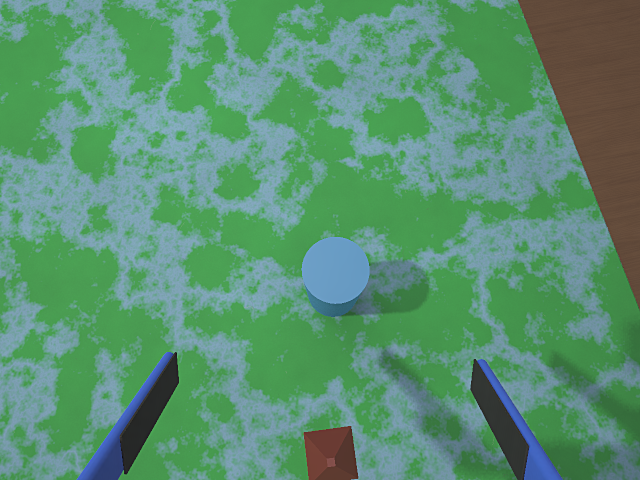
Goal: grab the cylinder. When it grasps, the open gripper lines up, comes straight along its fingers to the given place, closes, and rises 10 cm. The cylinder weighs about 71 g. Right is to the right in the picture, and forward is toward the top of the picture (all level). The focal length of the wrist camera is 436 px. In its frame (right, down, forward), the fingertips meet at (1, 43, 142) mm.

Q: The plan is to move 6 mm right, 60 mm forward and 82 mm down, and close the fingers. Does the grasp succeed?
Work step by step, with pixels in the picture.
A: Open fingertips: (247, 248) and (424, 251)
Their height above the table: 73 mm
Way in: clear.
The fingers overlap it by 15 mm from their tips.
Width at the pads: 34 mm
Once gripped, the pads press on it about 5° from head-on.
Weight: about 71 g
Center of mass: (333, 282)
The pads can hold that.
Answer: Yes

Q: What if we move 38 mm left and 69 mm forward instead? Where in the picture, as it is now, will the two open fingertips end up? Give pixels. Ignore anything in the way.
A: (91, 173) and (351, 178)

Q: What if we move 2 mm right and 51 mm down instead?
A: (219, 363) and (438, 368)
